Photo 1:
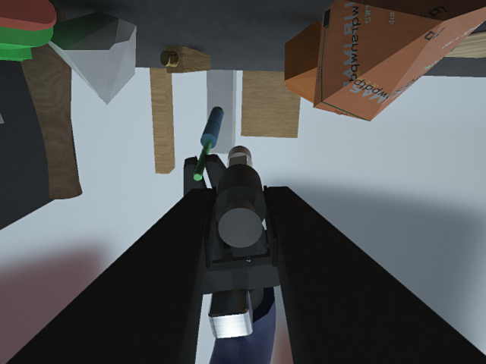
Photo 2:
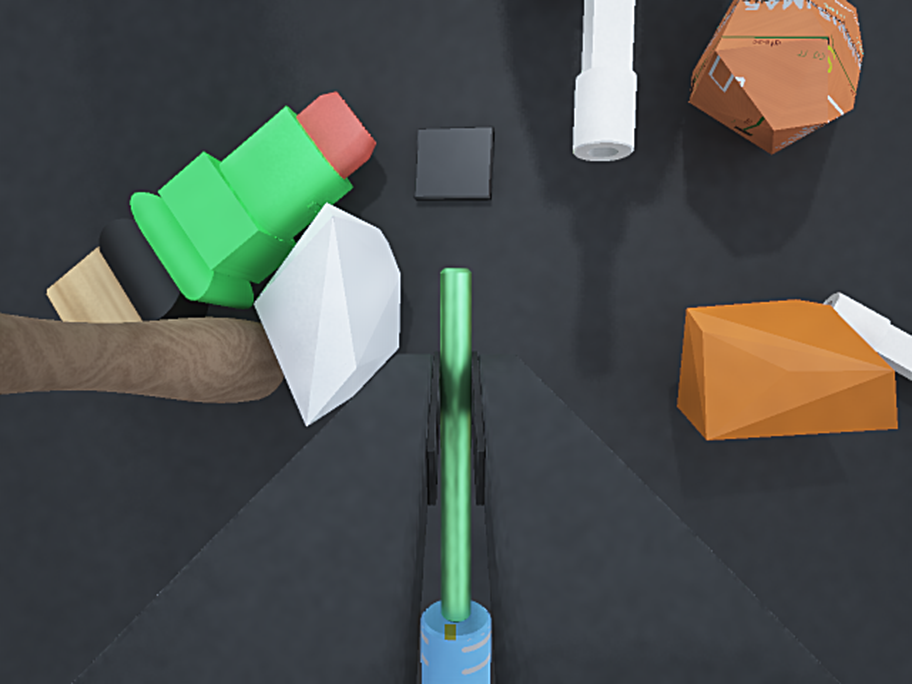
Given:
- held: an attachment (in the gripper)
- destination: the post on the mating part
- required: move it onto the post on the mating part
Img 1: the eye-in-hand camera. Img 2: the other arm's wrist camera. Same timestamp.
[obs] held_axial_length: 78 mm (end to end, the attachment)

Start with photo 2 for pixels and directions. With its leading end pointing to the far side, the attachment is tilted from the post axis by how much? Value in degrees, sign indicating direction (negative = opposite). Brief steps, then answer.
Leading end at (602, 152)
20 mm back along its center line: (606, 54)
If it were straight, that would be at (605, 48)
The difference has a component of 5.1 px to the far side
At about 1.93 px/mm, that's 5.1 / 1.93 = 2.6 mm
Its back end leans asin(2.6 / 20) = 7° that way, so its leading end points to the near side
So: -7
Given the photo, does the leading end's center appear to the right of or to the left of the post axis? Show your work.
Leading end at (602, 152), post at (456, 268)
Gap along the axis ≈ 23.5 mm
Pushed straight on, it lands at (599, 268)
Its miss has a component of 142.4 px right
Scale that way ≈ 5.25 px/mm
Offset = 142.4 / 5.25 = 27.1 mm
So: Right
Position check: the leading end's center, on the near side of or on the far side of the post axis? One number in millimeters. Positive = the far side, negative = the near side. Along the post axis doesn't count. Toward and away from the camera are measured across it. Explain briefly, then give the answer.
Photo 2: leading end at (602, 152), post at (456, 268)
Photo 1: leading end at (239, 156), post at (197, 177)
Let g be the gap along the axis, d the offset away from photo 2's camera, and s the offset to the right in photo 2
s ≈ 27.1 mm
In photo 2 it looks 23.5 mm out along the axis: 1.0 g = 23.5
In photo 1 it looks -16.3 mm out along the axis: 0.46 g - 0.83 d - 0.32 s = -16.3
Solving: g = 23.5 mm, d = 22.2 mm
So: +22.2
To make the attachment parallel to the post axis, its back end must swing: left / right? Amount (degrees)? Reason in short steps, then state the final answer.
Leading end at (602, 152)
20 mm back along its center line: (606, 54)
If it were straight, that would be at (605, 48)
The difference has a component of 2.3 px right
At about 5.1 px/mm, that's 2.3 / 5.1 = 0.5 mm
Its back end leans asin(0.5 / 20) = 1° that way, so its leading end points left
So: Left, 1°
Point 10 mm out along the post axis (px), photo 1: (195, 184)
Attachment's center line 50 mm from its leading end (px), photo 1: (240, 191)
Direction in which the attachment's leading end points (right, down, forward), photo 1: [-0.01, -0.33, 0.94]
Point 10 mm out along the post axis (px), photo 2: (456, 210)
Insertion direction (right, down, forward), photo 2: [0.00, 0.99, 0.12]
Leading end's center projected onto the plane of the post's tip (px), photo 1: (240, 141)
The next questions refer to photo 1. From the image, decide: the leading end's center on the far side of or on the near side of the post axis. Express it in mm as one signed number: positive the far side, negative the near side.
-28.3
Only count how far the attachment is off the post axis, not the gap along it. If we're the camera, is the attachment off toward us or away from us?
toward us
